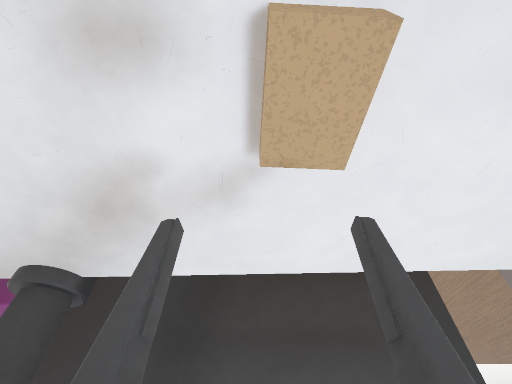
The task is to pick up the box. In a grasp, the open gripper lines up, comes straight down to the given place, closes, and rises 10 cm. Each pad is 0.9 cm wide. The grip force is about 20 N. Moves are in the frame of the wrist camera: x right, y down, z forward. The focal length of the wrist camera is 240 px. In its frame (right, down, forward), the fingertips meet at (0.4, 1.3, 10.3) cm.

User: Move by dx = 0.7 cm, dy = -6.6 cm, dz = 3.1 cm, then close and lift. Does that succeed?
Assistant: No.
